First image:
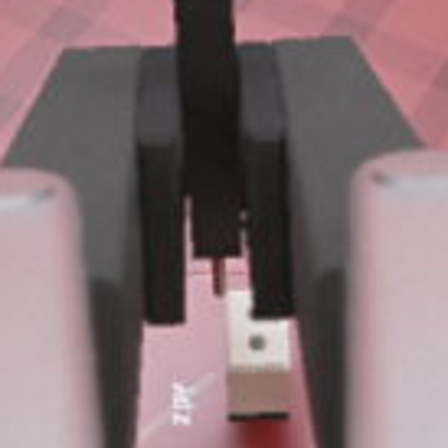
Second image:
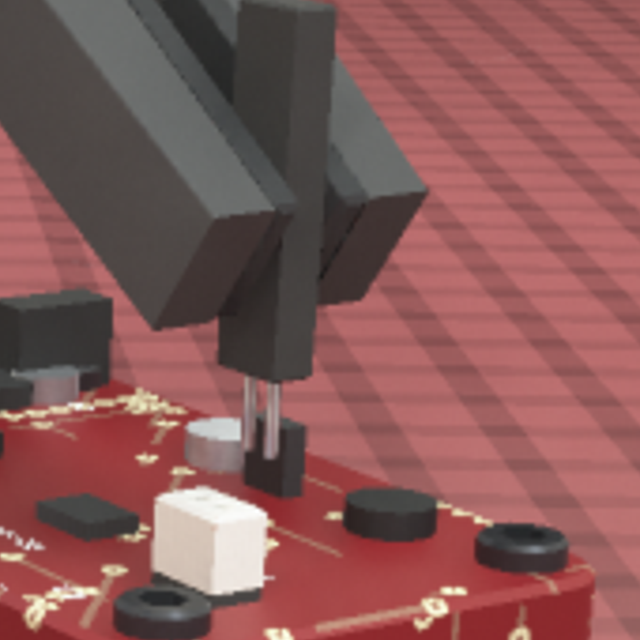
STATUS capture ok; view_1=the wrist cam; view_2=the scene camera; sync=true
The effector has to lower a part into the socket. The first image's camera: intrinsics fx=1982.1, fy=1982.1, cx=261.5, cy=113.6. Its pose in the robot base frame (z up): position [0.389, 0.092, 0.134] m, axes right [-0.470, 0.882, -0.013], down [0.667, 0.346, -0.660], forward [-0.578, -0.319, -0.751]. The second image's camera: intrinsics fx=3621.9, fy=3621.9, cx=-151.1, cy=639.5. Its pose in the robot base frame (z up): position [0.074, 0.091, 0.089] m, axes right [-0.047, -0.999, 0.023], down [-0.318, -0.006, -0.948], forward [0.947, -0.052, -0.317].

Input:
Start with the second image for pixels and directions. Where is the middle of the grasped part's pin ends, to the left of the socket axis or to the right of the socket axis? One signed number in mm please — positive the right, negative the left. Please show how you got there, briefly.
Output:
Tip at (258, 452), socket at (211, 501)
Gap along the axis ≈ 3.7 mm
Pushed straight in, it lands at (255, 503)
Its miss has a component of 44.3 px to the right
Scale that way ≈ 14.26 px/mm
Offset = 44.3 / 14.26 = 3.1 mm
Answer: 3.1
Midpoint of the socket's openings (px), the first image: (256, 327)
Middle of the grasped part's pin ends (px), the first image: (219, 276)
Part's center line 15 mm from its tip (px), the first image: (211, 138)
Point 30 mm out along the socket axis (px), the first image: (249, 37)
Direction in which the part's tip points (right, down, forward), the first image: [0.02, 0.66, 0.75]
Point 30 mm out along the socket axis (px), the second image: (235, 77)
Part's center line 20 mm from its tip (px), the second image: (277, 170)
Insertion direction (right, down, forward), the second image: [-0.02, 0.95, 0.32]
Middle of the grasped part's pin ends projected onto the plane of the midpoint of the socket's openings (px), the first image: (221, 307)
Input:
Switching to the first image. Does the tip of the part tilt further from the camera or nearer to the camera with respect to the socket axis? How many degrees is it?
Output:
0 deg
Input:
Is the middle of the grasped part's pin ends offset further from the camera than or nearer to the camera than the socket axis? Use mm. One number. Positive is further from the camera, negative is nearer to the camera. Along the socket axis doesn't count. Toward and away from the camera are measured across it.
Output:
1.9
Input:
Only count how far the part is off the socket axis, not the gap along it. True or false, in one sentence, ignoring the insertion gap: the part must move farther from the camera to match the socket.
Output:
False, it must not move farther from the camera.
